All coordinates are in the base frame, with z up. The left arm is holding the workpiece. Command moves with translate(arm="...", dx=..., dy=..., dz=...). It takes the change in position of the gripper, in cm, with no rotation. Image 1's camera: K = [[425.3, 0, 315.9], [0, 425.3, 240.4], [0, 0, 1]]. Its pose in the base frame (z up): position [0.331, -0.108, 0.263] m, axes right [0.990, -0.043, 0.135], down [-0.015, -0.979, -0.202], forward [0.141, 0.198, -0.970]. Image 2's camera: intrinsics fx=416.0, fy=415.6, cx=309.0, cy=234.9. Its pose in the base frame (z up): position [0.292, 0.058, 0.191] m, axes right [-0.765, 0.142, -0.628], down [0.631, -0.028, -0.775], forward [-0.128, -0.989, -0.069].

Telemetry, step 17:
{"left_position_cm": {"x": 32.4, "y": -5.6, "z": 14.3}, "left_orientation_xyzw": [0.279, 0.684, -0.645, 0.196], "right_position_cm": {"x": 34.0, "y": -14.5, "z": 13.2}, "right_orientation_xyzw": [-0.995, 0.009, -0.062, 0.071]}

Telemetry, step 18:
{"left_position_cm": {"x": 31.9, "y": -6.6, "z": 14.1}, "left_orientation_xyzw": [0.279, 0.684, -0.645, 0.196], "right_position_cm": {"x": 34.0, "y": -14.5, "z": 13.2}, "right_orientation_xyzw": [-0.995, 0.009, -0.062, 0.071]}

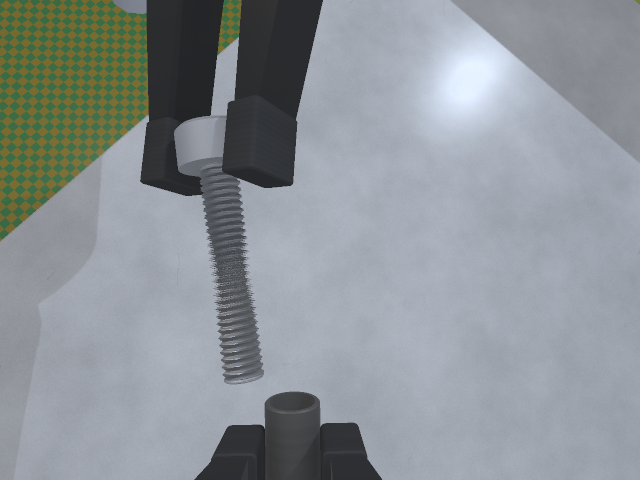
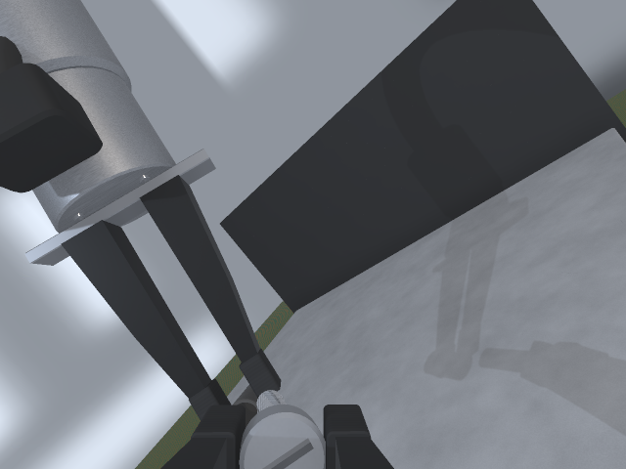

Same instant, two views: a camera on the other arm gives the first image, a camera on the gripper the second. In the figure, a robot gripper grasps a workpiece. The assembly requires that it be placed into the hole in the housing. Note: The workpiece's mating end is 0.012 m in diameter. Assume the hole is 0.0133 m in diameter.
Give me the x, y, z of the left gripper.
{"x": 31.9, "y": -6.6, "z": 14.1}
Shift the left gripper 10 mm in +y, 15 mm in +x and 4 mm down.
translate(arm="left", dx=1.5, dy=1.0, dz=-0.4)
